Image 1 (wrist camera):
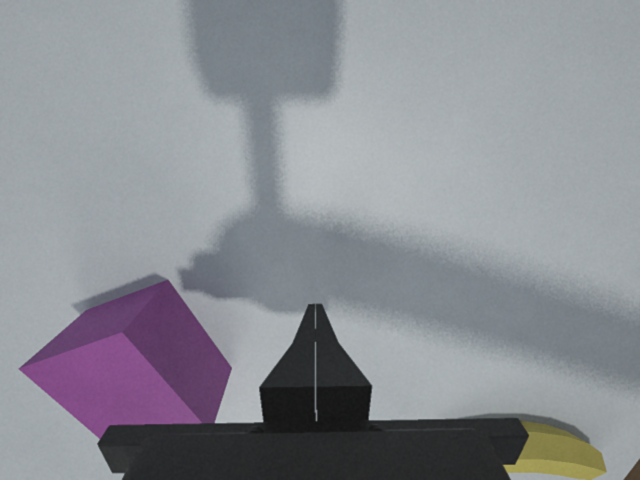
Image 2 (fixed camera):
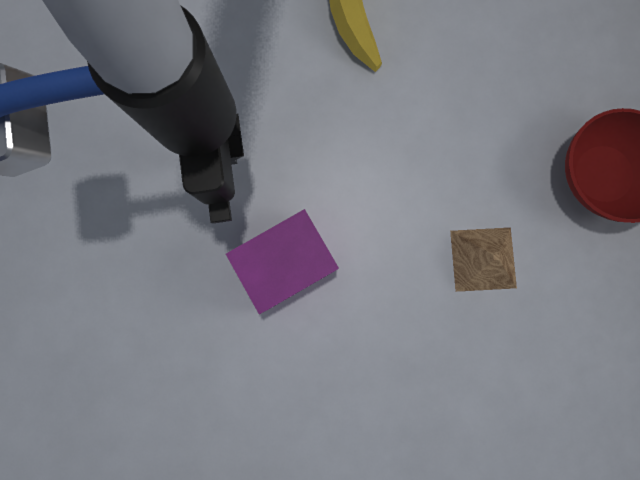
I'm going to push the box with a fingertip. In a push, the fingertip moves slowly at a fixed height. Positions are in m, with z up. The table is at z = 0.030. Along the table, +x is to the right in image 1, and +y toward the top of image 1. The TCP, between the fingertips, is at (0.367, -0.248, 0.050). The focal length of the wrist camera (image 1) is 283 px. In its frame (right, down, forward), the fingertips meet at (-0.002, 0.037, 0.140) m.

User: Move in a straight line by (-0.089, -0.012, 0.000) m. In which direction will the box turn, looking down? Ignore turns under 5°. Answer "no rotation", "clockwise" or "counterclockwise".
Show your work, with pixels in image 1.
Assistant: The push goes from (315, 314) to (139, 336).
In image 1, it goes mostly left.
The center of mass is at (145, 368).
The push's line passes above the center of mass.
Pushing left, above the center of mass, turns it counterclockwise.
Answer: counterclockwise

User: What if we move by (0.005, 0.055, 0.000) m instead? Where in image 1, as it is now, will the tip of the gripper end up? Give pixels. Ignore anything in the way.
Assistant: (327, 206)

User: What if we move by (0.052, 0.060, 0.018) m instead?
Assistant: (462, 208)
